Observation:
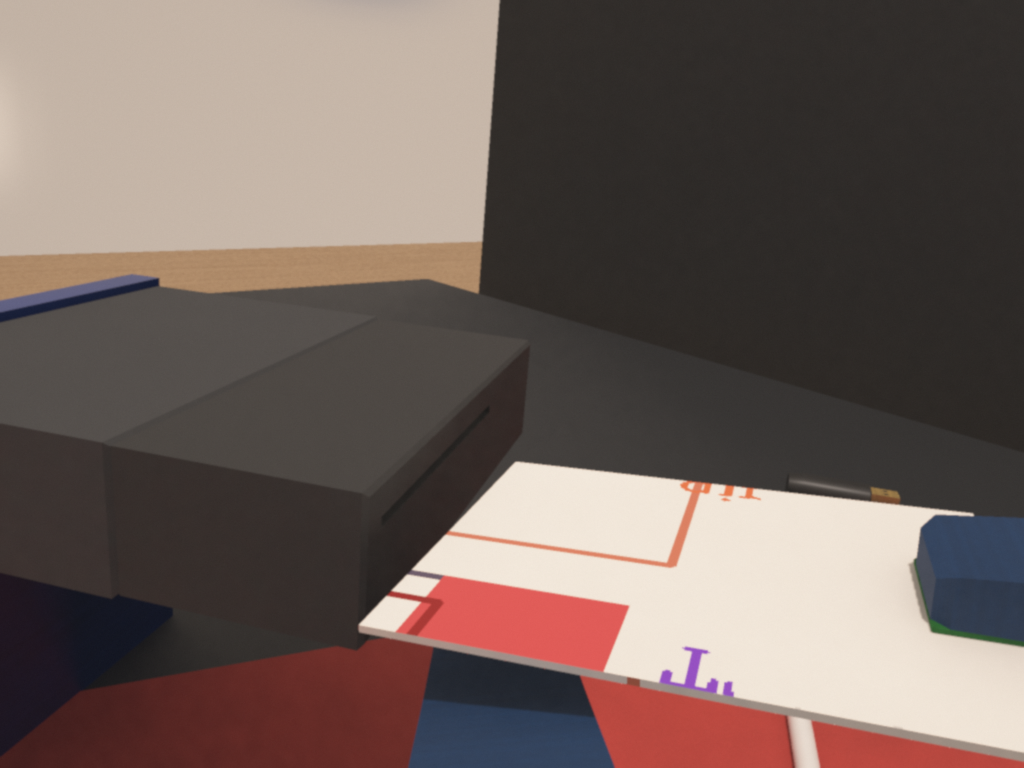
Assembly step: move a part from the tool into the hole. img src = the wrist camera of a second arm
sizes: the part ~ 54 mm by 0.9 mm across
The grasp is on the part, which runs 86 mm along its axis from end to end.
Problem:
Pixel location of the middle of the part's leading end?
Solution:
(452, 528)

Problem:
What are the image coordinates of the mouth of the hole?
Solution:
(445, 454)

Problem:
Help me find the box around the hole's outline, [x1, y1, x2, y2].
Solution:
[382, 404, 489, 526]

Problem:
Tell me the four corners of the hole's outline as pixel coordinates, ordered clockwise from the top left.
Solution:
(489, 404), (488, 413), (382, 526), (383, 514)

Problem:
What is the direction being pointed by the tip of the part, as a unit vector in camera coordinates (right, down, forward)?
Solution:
[-0.95, -0.08, 0.32]

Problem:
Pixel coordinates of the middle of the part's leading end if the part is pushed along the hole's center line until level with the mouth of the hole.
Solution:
(393, 517)

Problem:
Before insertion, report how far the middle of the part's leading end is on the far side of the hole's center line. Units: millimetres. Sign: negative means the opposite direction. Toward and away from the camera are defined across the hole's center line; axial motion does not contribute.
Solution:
-20.3

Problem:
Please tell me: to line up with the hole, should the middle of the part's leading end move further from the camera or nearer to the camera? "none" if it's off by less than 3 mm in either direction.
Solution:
Further

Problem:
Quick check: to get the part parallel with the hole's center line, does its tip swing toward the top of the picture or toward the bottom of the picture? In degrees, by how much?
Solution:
Up, 3°

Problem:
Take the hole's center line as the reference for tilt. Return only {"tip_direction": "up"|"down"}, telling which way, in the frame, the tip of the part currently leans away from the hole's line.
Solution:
{"tip_direction": "down"}

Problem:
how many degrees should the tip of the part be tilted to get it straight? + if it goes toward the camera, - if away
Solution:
+7°

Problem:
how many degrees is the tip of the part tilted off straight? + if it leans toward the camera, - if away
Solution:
-7°
